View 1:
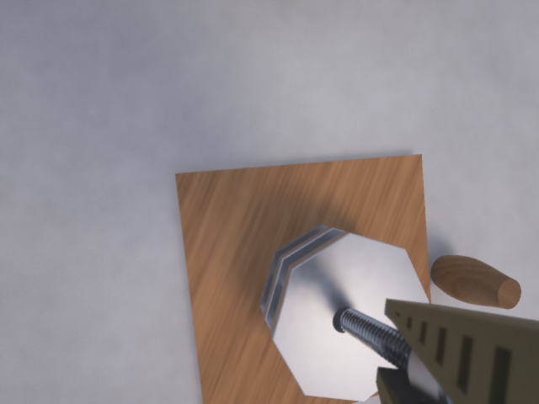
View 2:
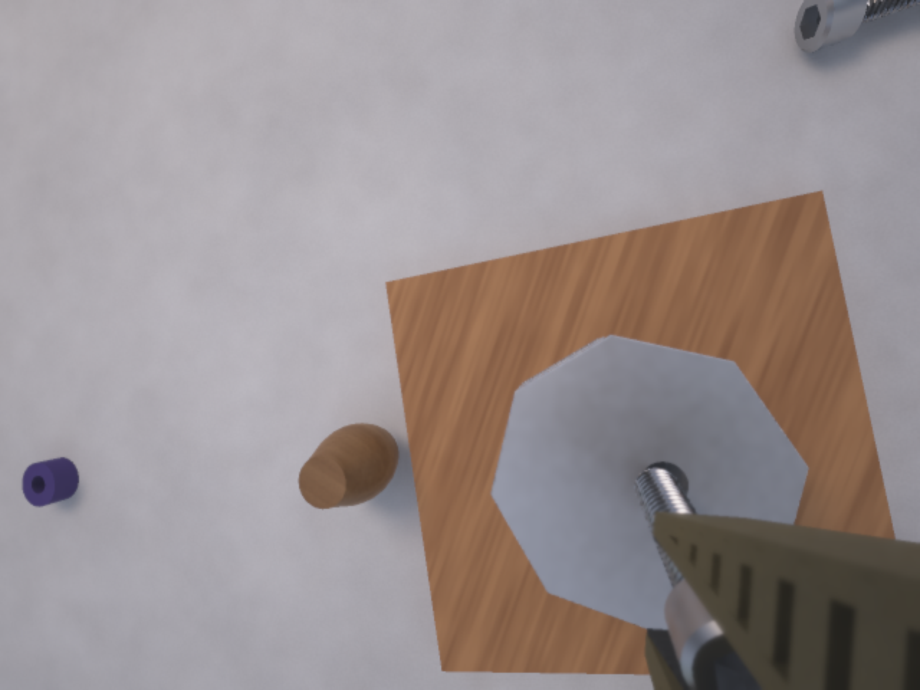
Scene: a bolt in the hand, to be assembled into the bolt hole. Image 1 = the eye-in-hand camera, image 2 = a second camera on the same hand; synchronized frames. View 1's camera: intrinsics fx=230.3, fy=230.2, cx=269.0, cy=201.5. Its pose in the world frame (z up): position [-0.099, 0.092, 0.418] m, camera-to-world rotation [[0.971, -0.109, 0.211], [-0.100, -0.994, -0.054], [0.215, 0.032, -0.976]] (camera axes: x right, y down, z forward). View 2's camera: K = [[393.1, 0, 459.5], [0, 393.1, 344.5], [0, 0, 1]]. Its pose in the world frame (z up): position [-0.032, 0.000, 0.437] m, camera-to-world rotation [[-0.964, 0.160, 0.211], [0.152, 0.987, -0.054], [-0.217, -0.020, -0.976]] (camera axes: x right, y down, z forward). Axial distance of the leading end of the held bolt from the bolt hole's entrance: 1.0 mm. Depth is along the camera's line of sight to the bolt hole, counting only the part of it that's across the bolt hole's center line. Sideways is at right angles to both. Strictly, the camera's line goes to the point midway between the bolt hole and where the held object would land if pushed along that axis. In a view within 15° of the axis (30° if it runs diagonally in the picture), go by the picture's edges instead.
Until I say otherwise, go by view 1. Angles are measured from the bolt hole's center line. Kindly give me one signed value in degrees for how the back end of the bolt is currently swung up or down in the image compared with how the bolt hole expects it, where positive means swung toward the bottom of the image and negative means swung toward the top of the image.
-9°
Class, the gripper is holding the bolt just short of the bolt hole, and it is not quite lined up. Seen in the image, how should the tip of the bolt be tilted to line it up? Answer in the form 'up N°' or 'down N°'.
up 9°
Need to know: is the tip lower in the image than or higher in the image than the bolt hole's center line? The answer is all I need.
Higher
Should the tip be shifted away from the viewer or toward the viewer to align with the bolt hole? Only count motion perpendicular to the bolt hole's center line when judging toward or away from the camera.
Toward
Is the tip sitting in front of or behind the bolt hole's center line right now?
Behind
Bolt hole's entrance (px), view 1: (344, 320)
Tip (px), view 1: (350, 320)
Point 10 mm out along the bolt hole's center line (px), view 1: (358, 334)
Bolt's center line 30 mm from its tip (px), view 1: (409, 355)
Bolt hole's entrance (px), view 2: (664, 484)
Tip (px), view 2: (655, 486)
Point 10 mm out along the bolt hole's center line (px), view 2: (677, 499)
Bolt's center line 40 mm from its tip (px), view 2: (728, 632)
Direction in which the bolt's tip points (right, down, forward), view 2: [0.22, -0.18, 0.96]
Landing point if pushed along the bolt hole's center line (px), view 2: (654, 484)
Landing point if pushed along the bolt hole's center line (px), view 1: (349, 319)
